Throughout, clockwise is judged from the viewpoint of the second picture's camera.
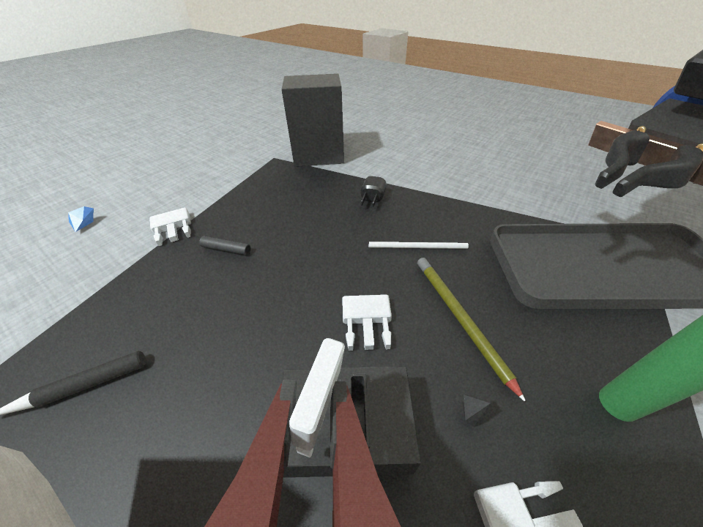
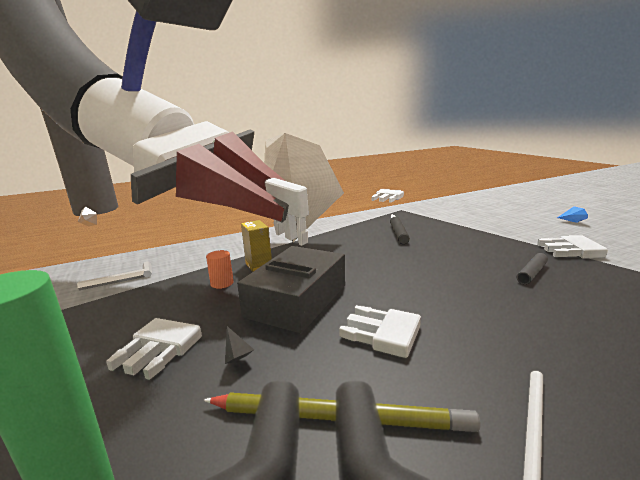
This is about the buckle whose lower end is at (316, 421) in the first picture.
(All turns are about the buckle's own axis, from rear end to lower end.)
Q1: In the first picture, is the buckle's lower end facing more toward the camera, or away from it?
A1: Away
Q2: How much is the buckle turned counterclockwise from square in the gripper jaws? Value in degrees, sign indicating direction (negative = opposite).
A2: -18
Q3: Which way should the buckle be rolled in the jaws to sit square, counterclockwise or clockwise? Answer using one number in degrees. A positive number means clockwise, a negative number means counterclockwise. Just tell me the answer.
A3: -18
